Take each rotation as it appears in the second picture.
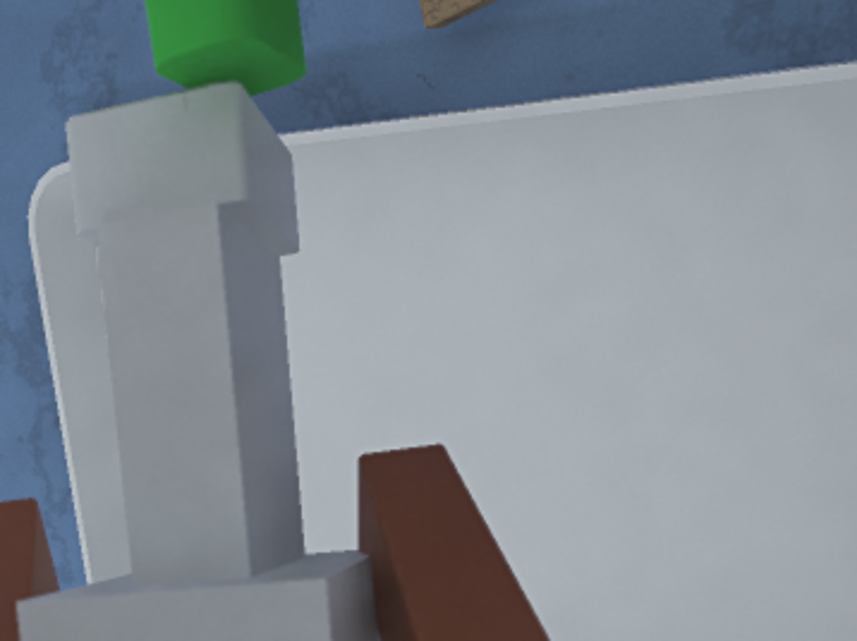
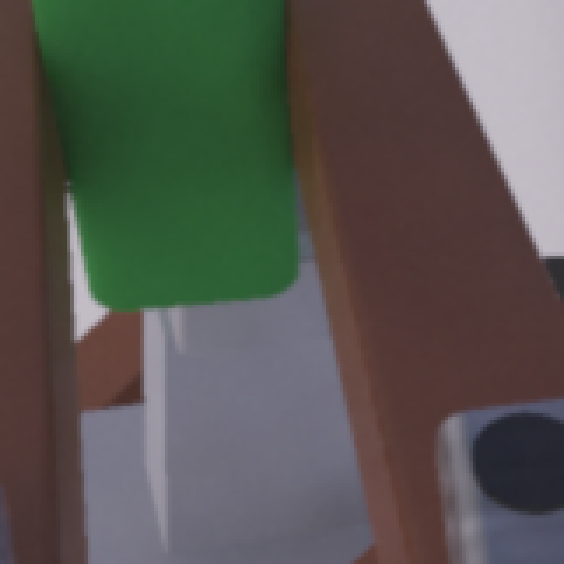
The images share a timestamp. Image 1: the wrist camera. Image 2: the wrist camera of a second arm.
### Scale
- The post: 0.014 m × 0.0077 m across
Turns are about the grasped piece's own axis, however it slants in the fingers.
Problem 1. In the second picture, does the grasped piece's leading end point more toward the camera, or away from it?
Toward
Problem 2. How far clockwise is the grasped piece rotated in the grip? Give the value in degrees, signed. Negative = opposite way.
16
